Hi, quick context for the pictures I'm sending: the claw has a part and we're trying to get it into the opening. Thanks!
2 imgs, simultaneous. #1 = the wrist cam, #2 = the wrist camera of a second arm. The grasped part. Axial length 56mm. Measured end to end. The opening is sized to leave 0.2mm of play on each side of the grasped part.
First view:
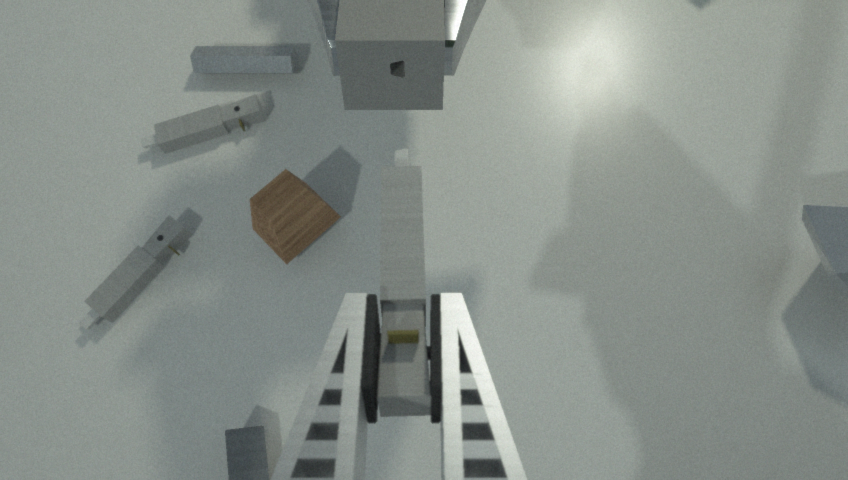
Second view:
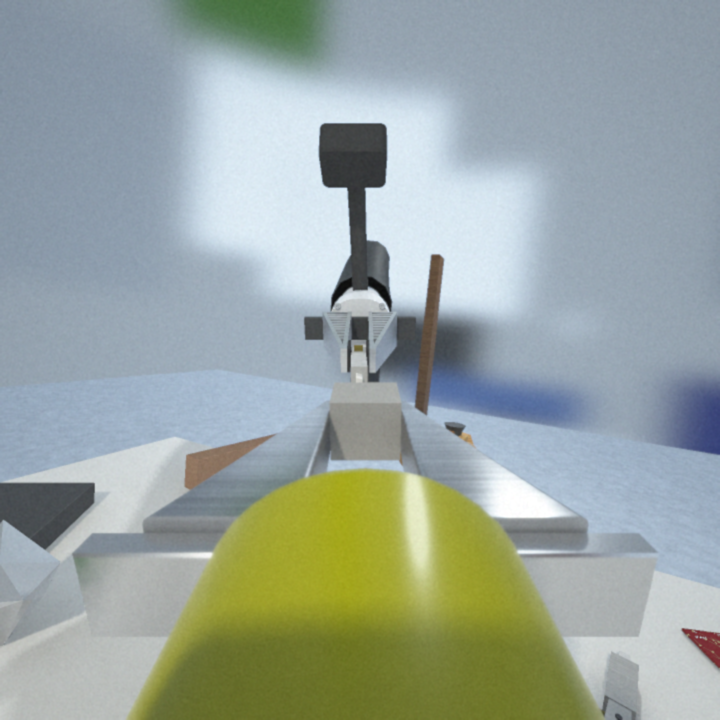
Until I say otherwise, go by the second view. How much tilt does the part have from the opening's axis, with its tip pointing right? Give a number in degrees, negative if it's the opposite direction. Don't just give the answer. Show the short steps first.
Tip at [359, 382]
50 mm back along its center line: [358, 356]
If it were straight, that would be at [360, 356]
The difference has a component of 2.3 px left
At about 1.65 px/mm, that's 2.3 / 1.65 = 1.4 mm
Its back end leans asin(1.4 / 50) = 2° that way, so its tip points right
Final answer: 2
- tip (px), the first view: [401, 155]
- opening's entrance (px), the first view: [397, 69]
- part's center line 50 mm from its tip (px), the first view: [404, 373]
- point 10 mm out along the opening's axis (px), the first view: [396, 99]
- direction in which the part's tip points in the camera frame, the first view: [-0.03, -0.83, 0.55]
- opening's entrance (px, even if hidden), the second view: [362, 402]
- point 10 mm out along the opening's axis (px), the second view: [362, 394]
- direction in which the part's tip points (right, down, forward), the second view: [0.03, 0.25, -0.97]
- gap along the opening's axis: 26.7 mm
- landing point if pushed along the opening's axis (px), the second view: [358, 402]
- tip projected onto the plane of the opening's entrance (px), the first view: [403, 69]
